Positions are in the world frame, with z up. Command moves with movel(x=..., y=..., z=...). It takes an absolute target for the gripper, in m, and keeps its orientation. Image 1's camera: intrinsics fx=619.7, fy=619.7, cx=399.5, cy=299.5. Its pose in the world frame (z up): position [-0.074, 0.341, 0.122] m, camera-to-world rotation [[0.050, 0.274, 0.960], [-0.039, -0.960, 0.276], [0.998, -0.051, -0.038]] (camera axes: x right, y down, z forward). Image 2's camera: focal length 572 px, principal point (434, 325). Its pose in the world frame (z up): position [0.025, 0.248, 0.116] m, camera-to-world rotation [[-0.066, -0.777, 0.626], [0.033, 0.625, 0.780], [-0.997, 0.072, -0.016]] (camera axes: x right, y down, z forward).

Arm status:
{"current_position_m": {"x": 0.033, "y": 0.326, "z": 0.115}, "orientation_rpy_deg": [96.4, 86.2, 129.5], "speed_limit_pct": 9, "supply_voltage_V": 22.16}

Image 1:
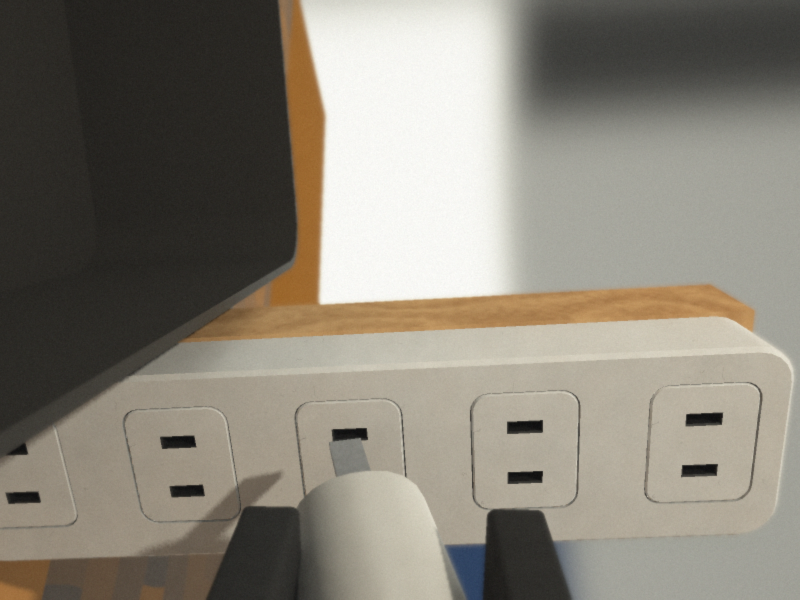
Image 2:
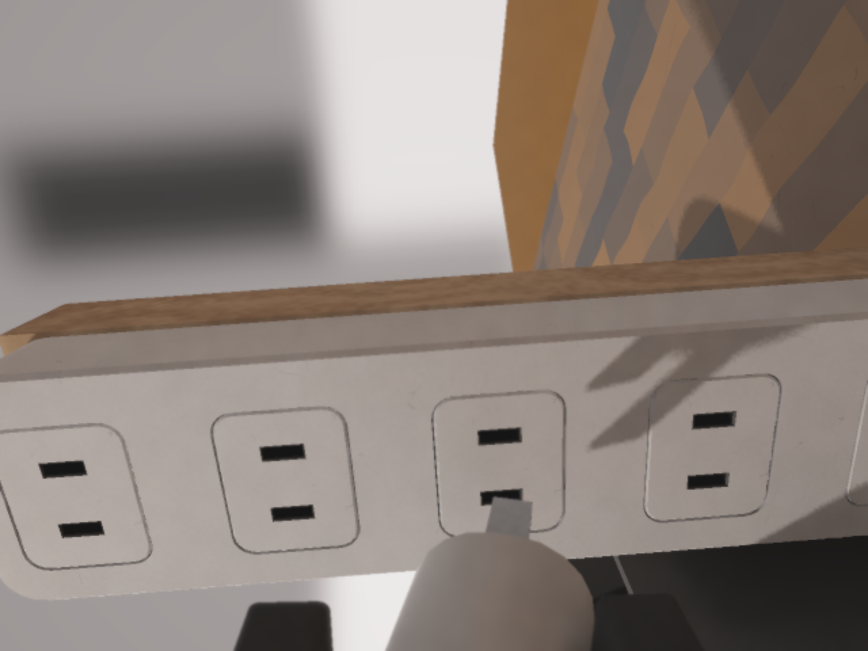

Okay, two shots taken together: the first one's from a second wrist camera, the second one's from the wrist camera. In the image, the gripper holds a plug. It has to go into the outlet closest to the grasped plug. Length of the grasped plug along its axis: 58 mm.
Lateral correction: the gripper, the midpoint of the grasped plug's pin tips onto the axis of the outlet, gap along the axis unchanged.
movel(x=0.036, y=0.321, z=0.115)
